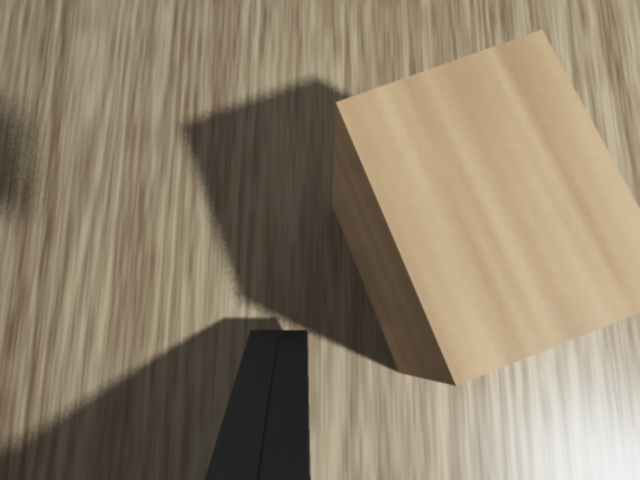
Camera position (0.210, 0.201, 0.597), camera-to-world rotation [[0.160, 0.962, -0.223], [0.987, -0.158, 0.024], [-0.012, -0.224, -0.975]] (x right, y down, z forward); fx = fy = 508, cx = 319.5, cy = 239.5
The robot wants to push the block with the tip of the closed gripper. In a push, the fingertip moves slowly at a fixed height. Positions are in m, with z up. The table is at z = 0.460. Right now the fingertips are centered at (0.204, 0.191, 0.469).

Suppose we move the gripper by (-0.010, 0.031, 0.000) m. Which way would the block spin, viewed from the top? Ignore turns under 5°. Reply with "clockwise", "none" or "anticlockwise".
none

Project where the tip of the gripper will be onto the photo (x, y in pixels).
(396, 275)

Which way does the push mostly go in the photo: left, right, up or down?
right
